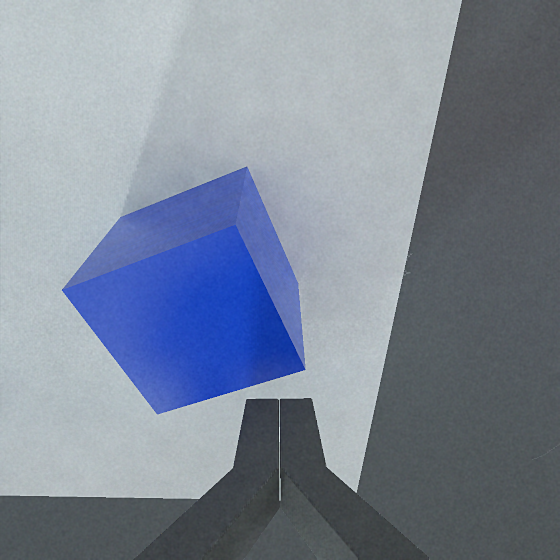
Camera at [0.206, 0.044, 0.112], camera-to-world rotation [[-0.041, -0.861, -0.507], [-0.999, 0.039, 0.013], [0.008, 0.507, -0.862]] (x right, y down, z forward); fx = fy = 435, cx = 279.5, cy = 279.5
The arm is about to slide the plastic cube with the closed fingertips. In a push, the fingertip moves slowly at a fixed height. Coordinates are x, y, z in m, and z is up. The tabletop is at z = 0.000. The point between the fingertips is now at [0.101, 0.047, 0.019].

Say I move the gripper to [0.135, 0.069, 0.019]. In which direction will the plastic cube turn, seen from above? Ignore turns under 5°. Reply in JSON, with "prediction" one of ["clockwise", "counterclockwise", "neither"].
{"prediction": "clockwise"}
